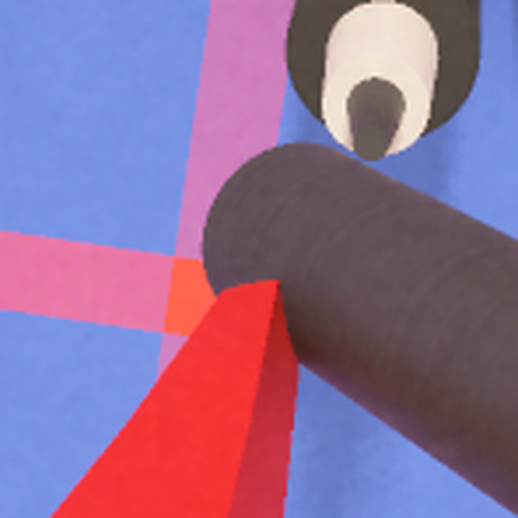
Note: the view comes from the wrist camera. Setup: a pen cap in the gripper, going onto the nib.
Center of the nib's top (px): [371, 143]
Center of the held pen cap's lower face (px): [291, 236]
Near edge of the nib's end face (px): [374, 126]
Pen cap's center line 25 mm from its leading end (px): [483, 350]
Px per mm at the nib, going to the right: 14.8
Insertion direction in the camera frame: [-0.04, -0.25, 0.97]
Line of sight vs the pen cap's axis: 28°
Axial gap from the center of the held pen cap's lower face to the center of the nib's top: 15.8 mm
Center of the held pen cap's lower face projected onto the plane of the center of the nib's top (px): [309, 147]
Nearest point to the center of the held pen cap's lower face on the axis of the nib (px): [359, 232]
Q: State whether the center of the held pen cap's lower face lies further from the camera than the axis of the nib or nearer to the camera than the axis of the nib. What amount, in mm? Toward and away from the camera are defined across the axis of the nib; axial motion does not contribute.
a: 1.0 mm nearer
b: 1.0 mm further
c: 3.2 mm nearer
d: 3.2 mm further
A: b
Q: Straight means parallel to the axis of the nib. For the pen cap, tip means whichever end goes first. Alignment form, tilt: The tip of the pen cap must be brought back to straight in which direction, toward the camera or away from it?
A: The tip must be brought back 12° toward the camera.
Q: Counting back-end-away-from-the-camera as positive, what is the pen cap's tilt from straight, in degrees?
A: -12 degrees
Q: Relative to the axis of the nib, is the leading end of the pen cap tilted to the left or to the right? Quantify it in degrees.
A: Left, 26°
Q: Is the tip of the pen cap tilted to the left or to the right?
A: The tip is tilted to the left.
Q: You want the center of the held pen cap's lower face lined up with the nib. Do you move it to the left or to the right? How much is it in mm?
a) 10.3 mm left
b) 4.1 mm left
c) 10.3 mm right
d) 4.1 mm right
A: d
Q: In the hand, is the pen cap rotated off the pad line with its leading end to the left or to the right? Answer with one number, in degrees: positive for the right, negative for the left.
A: -29
